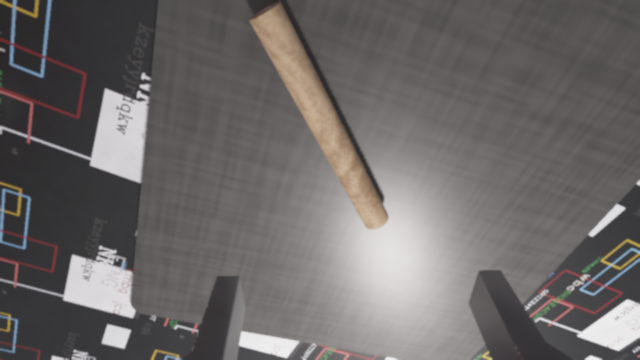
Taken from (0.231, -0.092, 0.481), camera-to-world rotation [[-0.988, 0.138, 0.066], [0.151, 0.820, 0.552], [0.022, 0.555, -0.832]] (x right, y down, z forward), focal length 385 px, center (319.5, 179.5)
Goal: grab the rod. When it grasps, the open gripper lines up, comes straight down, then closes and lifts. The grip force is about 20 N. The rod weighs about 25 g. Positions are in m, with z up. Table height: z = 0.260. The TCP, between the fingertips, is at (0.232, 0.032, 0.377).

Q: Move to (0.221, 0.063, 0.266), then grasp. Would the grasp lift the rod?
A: Yes
